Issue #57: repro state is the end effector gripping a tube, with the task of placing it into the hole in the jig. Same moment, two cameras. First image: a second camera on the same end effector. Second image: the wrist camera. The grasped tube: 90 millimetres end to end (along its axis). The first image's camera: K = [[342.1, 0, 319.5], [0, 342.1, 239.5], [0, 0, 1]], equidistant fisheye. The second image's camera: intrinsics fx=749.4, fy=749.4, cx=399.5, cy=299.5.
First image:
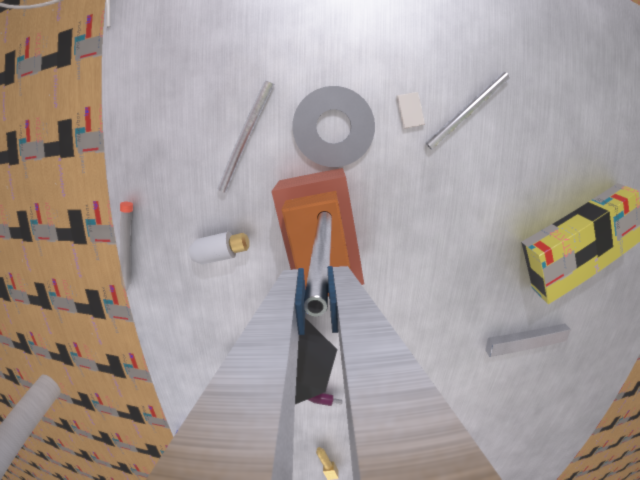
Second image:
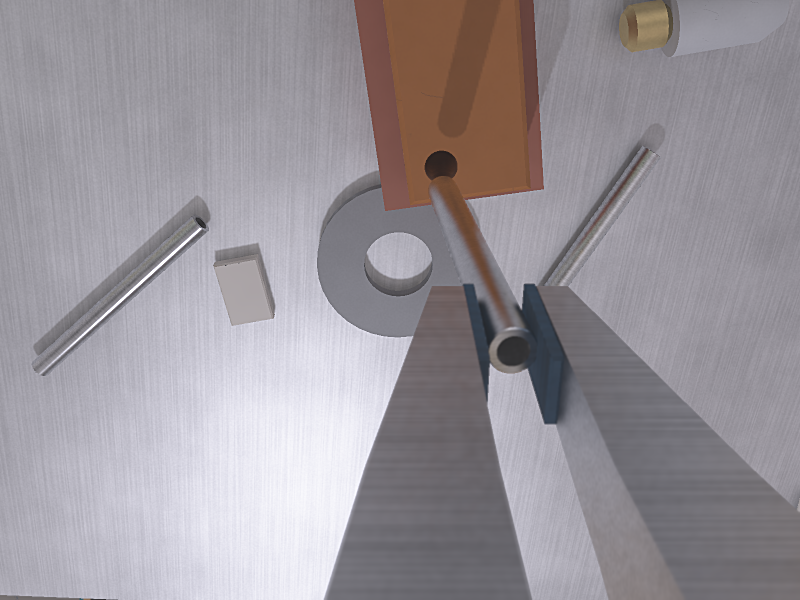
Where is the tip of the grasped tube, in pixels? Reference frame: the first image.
(324, 218)

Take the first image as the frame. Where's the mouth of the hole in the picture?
(324, 218)

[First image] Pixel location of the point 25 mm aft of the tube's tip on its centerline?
(323, 234)

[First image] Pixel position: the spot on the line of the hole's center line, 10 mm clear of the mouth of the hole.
(324, 223)

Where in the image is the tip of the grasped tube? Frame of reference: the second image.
(442, 190)

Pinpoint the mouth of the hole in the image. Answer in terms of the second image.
(441, 167)

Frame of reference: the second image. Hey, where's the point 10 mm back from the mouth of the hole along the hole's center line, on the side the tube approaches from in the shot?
(444, 176)

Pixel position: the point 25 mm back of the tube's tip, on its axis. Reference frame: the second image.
(455, 219)

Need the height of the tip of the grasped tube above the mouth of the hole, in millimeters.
11.5

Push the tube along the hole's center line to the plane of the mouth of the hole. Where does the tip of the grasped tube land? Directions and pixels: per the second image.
(439, 178)

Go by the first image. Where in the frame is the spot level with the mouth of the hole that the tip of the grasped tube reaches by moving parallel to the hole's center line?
(324, 212)

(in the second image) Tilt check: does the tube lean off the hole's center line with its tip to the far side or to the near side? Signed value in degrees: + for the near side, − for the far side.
-0.2

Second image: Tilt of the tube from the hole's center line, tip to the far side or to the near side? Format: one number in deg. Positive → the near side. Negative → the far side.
-0.2

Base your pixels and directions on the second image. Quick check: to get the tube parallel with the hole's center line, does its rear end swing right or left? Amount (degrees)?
2.1 deg left

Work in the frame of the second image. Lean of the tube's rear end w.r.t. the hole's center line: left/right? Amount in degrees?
2.1 deg right

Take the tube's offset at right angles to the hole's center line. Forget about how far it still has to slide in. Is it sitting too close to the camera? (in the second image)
No

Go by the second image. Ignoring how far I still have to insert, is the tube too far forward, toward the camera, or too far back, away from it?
It's too far back.

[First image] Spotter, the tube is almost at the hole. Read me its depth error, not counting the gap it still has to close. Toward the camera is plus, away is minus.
+3.3 mm
